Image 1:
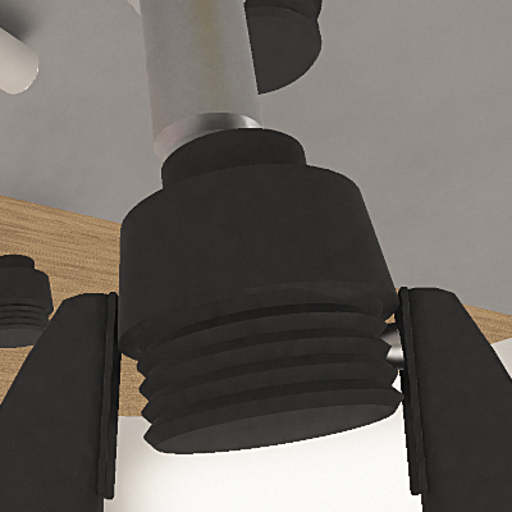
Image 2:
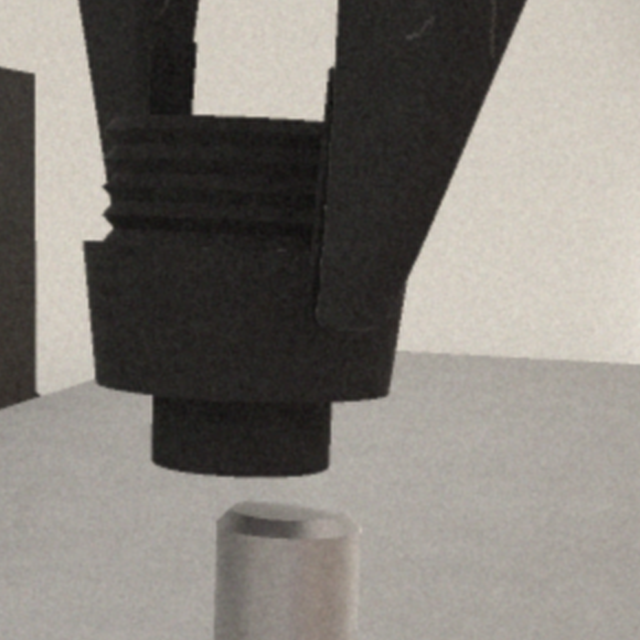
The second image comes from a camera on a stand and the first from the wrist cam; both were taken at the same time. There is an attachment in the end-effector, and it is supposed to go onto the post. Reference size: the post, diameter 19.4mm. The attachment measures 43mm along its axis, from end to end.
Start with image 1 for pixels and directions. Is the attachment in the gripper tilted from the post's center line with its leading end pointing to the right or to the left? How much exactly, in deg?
1.0° left

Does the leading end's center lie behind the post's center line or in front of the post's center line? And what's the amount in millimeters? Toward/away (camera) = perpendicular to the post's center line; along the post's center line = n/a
5.8 mm in front

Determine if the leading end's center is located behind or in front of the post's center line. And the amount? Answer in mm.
5.8 mm in front
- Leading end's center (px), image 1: [232, 164]
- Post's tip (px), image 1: [210, 153]
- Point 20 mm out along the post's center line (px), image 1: [224, 260]
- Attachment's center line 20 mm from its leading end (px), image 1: [251, 279]
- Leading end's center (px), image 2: [240, 464]
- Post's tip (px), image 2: [289, 509]
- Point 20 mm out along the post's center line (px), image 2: [294, 358]
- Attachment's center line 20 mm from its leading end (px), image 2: [245, 311]
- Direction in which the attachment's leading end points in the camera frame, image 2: [-0.04, 0.98, 0.21]
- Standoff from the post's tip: 5.8 mm
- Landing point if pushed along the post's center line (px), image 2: [239, 508]
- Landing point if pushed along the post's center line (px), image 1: [228, 133]

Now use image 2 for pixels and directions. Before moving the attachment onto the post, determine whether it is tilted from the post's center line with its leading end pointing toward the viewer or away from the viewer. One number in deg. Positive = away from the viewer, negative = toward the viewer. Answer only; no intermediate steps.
-1.5
